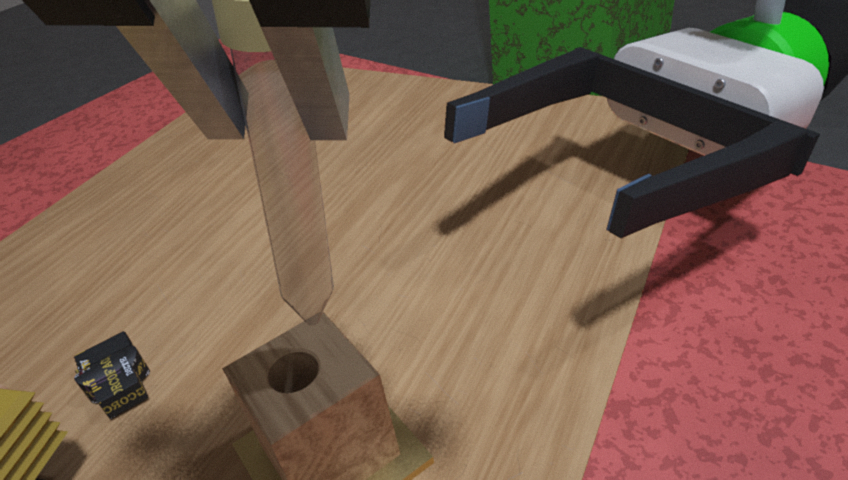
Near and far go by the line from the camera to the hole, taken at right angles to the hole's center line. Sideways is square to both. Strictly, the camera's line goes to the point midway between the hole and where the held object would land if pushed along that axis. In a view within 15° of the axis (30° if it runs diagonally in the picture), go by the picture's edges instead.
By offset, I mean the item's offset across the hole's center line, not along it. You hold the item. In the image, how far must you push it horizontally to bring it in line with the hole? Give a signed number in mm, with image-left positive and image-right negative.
+12.3 mm
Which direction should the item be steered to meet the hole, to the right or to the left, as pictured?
It should be steered to the left.
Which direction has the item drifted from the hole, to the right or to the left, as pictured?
It has drifted to the right.
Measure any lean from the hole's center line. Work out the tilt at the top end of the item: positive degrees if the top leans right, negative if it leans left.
+6°
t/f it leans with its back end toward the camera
true
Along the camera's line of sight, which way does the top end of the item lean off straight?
Toward the camera
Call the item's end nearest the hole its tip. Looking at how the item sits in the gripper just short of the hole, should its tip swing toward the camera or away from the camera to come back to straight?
Its tip should swing 3° toward the camera.
